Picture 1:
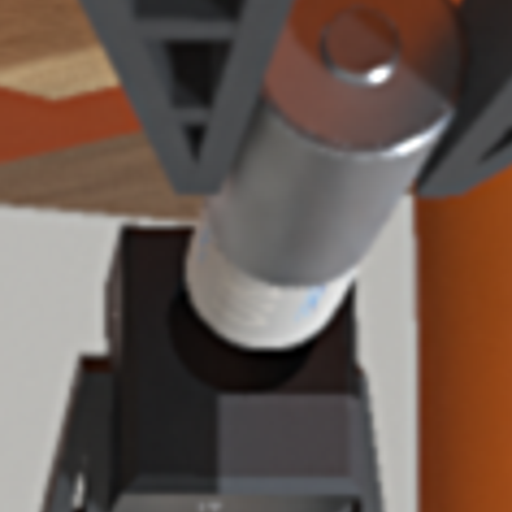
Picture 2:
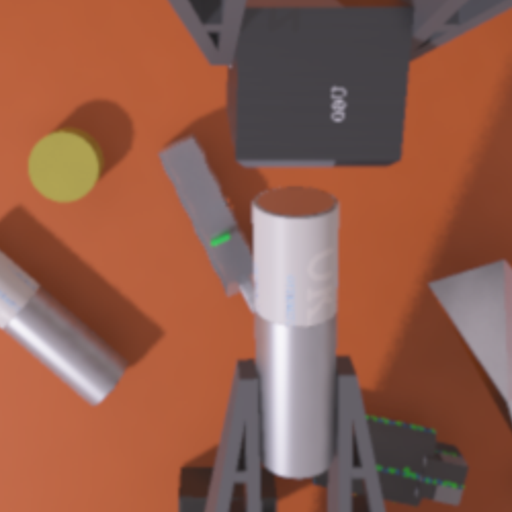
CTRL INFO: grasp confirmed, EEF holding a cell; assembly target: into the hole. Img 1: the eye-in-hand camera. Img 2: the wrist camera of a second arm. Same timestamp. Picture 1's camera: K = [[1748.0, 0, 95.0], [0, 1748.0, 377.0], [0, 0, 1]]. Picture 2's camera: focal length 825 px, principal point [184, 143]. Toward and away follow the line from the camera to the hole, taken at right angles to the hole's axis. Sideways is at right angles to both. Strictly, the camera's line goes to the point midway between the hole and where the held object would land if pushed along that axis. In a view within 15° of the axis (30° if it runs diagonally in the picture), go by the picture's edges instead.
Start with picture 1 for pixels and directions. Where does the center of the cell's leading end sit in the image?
[264, 273]

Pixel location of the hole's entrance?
[242, 321]

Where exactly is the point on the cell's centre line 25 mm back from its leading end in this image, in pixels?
[292, 205]

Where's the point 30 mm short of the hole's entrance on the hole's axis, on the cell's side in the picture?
[283, 252]

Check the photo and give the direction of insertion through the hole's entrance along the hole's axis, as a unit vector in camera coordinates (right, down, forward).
[-0.07, 0.22, 0.97]

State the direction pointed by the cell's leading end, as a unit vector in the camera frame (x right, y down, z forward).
[-0.02, 0.22, 0.98]

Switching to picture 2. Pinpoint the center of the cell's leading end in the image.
[295, 200]

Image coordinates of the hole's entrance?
[301, 134]

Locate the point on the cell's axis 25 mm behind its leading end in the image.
[295, 304]

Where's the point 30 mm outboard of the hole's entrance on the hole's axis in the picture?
[295, 265]

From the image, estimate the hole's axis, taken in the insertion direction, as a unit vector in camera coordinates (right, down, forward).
[0.00, -0.95, -0.31]

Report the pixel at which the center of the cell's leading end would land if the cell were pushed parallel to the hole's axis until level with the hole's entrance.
[298, 132]

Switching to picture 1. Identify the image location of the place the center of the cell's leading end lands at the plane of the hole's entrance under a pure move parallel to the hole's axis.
[244, 307]

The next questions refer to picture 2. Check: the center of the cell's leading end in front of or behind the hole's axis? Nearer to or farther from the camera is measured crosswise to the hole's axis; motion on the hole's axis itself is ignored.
behind

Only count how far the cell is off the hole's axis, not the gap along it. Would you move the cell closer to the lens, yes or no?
Yes

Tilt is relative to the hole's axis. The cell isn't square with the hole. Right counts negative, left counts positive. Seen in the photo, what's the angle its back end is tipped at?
-2°

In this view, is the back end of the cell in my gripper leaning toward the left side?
No
